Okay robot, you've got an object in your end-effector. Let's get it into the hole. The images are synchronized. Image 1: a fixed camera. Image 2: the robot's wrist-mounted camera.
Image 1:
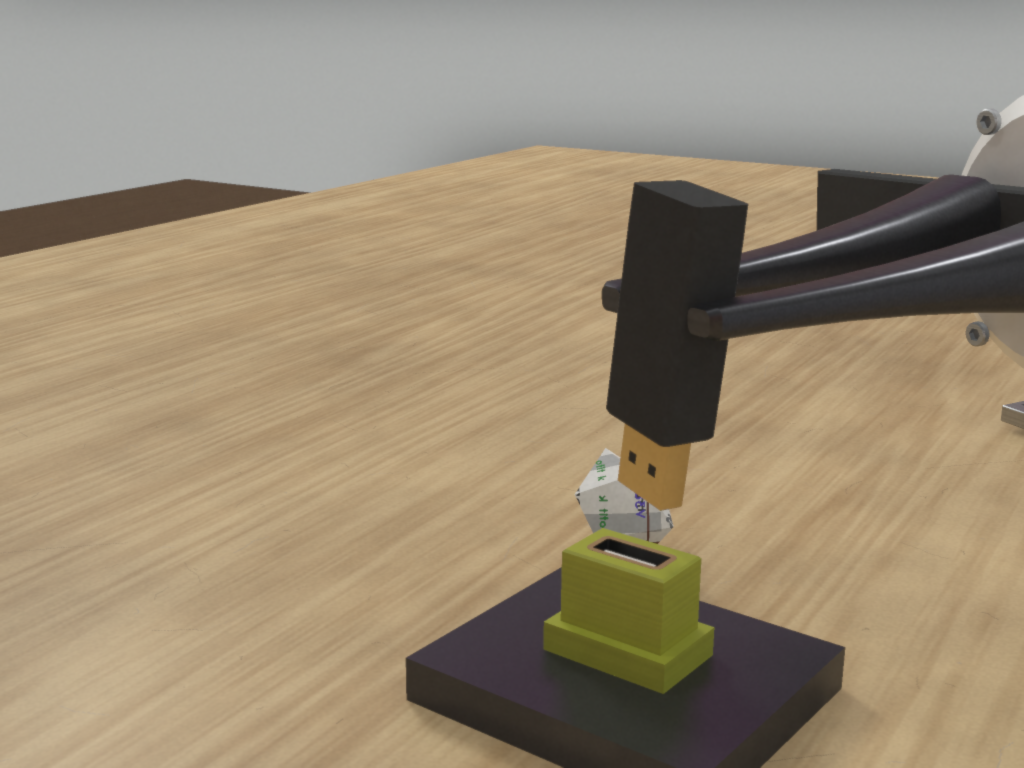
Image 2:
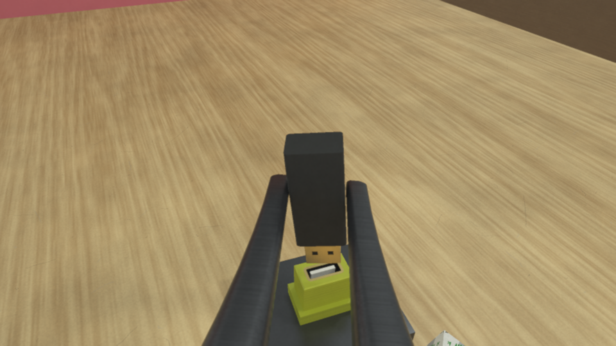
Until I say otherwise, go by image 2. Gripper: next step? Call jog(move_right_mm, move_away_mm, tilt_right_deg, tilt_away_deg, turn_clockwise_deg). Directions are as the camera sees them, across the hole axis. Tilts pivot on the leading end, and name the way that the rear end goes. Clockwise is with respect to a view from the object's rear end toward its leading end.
jog(0.1, 2.9, 5, 2, -22)
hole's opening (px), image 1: [631, 552]
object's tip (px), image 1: [649, 494]
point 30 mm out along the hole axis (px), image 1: [638, 376]
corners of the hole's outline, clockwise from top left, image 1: [591, 547], [608, 538], [671, 557], [656, 567]
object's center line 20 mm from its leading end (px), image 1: [664, 378]
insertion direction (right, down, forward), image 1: [-0.01, 0.95, 0.30]
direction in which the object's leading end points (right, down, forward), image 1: [-0.09, 0.93, 0.36]
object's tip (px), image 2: [323, 258]
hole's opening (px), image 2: [323, 270]
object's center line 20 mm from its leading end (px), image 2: [320, 218]
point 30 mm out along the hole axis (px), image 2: [326, 210]
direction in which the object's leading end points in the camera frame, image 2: [0.08, 0.78, 0.63]
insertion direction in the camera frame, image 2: [-0.01, 0.80, 0.60]
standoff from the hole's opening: 9.7 mm
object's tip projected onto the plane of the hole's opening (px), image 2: [322, 276]
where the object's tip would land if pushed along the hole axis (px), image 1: [646, 549]

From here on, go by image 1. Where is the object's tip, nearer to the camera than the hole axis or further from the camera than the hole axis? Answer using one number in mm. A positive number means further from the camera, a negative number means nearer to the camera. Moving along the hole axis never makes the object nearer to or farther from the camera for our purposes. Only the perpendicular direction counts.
1.6
